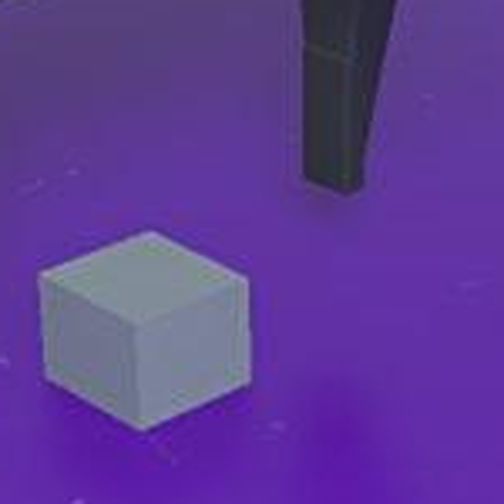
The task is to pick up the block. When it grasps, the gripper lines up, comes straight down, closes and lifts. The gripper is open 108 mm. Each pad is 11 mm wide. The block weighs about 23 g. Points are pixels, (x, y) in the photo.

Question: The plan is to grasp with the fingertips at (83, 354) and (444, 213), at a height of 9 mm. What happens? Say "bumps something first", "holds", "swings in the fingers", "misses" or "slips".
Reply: bumps something first
